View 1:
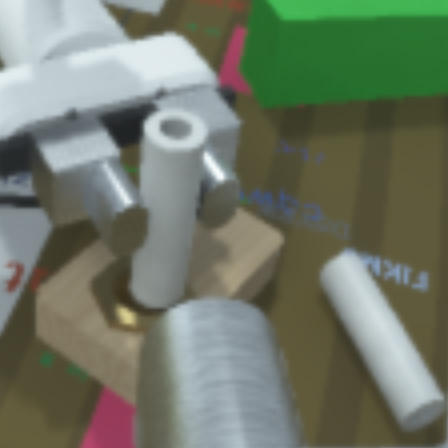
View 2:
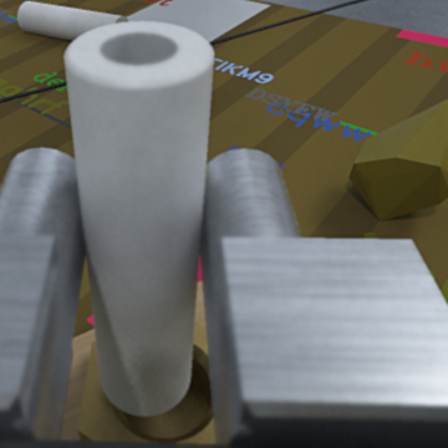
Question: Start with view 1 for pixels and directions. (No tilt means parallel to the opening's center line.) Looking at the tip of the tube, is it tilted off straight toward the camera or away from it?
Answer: Away
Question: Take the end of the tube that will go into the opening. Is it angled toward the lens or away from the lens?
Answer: Away from the lens
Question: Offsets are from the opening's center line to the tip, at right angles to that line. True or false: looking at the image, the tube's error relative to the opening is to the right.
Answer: True
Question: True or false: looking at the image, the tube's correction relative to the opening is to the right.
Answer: False
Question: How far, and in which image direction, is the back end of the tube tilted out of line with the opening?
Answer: 2.6° to the left
